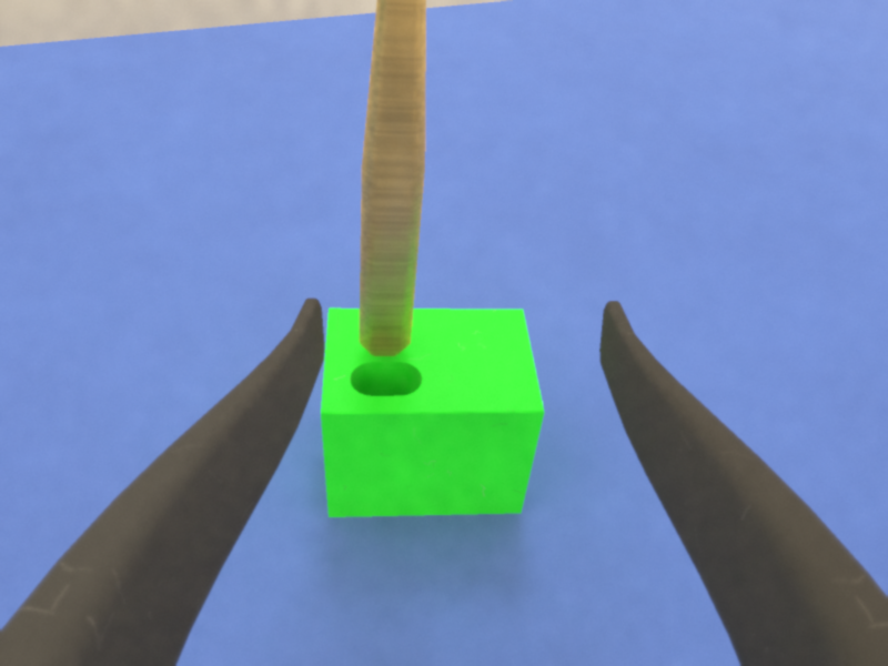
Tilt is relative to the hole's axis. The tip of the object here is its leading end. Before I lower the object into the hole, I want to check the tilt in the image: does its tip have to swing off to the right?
Yes

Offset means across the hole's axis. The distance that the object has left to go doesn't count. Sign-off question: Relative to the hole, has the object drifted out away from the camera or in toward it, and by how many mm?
Out away from the camera, 10 mm

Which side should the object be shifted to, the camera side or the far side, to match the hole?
The camera side, 10 mm.

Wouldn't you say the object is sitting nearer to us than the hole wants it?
No
